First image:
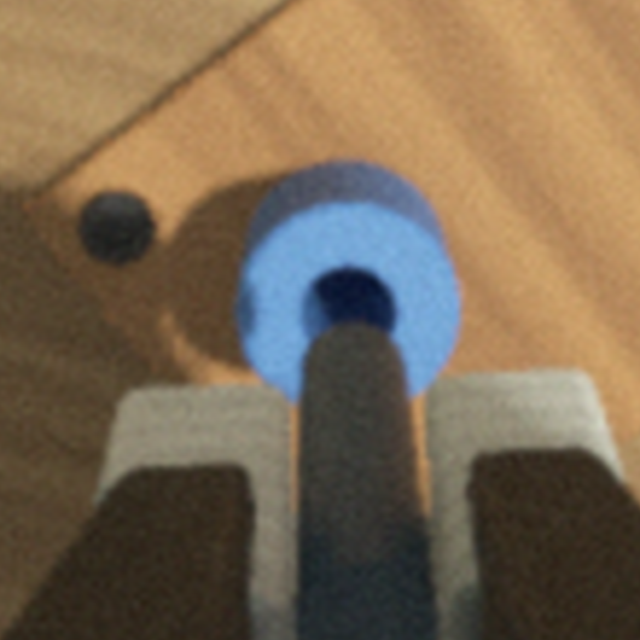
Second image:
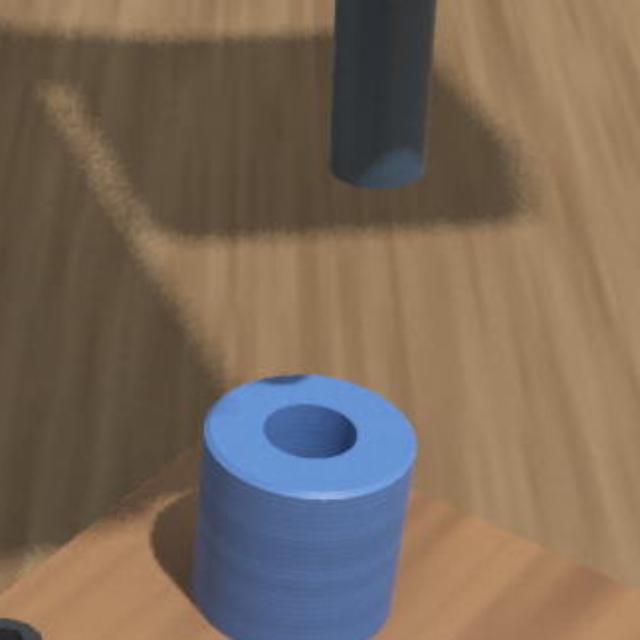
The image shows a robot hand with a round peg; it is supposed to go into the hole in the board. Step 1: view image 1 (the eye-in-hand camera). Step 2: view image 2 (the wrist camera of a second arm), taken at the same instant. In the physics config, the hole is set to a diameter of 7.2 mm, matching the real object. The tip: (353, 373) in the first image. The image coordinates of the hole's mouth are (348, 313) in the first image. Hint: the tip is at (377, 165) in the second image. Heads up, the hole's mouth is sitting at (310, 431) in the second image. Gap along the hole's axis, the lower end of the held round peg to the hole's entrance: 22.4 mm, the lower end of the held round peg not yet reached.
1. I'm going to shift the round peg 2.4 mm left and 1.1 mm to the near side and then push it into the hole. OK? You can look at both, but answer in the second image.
Not yet. Tilt the round peg's back end 4 degrees right and 2 degrees to the far side, pivoting on its tip. Then make that move, and guide it straight in.
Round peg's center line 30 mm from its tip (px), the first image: (367, 622)
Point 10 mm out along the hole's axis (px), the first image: (350, 354)
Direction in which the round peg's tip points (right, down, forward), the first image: [-0.05, -0.28, 0.96]
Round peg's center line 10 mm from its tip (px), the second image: (384, 33)
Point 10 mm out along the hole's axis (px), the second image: (323, 320)
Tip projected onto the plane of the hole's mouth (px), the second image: (342, 426)
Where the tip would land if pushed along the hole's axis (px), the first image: (347, 278)
